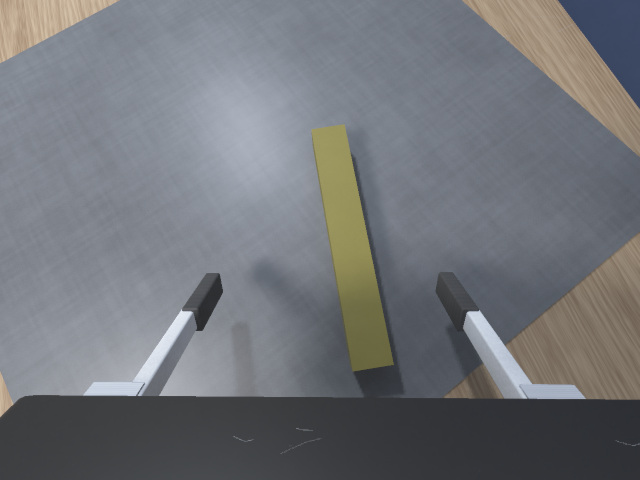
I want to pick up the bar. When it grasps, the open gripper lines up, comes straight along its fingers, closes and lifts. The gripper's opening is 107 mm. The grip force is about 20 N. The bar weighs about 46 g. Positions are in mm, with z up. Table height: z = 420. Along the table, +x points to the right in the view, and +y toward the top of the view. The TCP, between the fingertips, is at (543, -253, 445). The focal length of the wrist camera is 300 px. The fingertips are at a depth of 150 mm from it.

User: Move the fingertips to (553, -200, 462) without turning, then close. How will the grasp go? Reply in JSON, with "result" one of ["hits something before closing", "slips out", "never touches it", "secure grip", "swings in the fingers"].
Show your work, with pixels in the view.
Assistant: Open fingertips: (239, 172) and (459, 169)
Their height above the table: 42 mm
Way in: clear.
Between the pads: nothing. They close 26 mm short of it.
Answer: {"result": "never touches it"}

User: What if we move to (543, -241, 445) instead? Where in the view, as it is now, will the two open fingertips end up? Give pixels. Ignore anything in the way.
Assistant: (222, 260) and (433, 259)

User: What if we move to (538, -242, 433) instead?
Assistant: (220, 266) and (416, 265)
